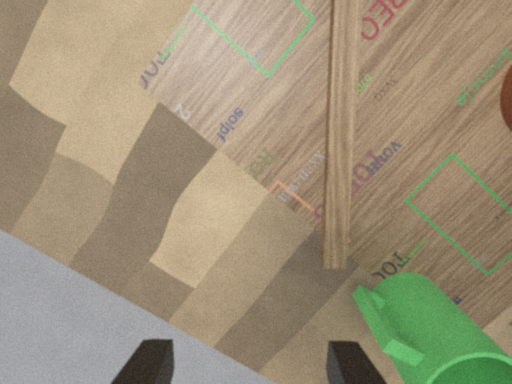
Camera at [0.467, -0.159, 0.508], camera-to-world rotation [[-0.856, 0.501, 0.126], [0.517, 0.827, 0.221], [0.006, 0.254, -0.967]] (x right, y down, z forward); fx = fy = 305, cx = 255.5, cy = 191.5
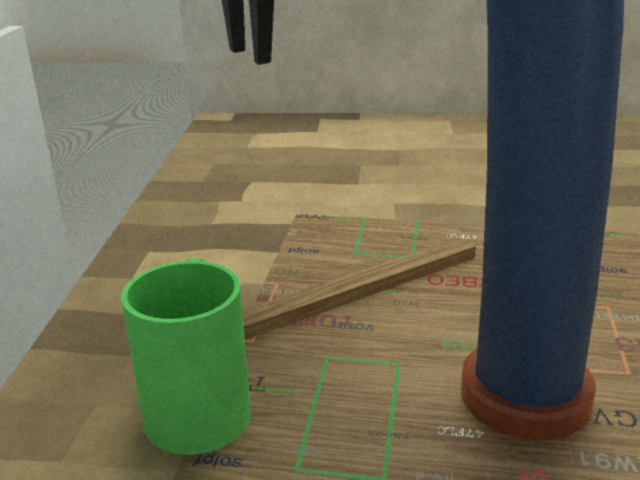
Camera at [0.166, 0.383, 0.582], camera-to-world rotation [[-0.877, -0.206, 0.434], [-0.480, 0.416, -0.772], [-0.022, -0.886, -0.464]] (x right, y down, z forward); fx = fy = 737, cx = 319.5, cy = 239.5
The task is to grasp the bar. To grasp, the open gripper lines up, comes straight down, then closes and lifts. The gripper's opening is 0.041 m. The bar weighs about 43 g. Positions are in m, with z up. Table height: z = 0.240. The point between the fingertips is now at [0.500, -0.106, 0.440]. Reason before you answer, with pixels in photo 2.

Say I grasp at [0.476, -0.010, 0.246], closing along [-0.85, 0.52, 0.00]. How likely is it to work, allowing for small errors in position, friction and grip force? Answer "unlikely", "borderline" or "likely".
Open fingertips: [215, 316] and [235, 340]
Their height above the table: 0.006 m
Way in: clear.
The fingers overlap it by 0.008 m from their tips.
Width at the pads: 0.020 m
Once gripped, the pads press on it head-on.
Weight: about 43 g
Center of mass: [354, 286], 0.122 m horizontally from the middle of where it's gripped
The pads can hold that.
Answer: likely
